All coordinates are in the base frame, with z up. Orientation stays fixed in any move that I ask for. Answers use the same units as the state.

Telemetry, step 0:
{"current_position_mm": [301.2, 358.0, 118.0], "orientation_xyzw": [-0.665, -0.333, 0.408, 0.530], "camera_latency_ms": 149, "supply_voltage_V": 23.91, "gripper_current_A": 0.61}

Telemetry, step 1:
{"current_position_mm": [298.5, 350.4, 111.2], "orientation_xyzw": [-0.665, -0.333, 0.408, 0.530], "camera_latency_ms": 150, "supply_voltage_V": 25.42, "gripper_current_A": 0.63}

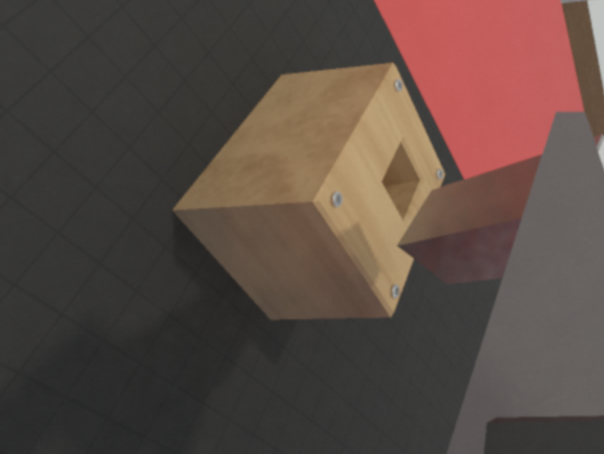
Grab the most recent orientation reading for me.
[-0.665, -0.333, 0.408, 0.530]
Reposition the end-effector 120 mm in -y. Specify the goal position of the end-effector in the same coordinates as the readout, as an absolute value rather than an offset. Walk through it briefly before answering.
Now at [298.5, 350.4, 111.2]
Move by [0.0, -120.0, 0.0]
x: 298.5 + 0.0 = 298.5
y: 350.4 - 120.0 = 230.4
z: 111.2 + 0.0 = 111.2
So: [298.5, 230.4, 111.2]
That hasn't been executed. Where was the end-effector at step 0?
[301.2, 358.0, 118.0]
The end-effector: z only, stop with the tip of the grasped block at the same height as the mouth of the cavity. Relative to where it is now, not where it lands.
[0.0, 0.0, -24.5]
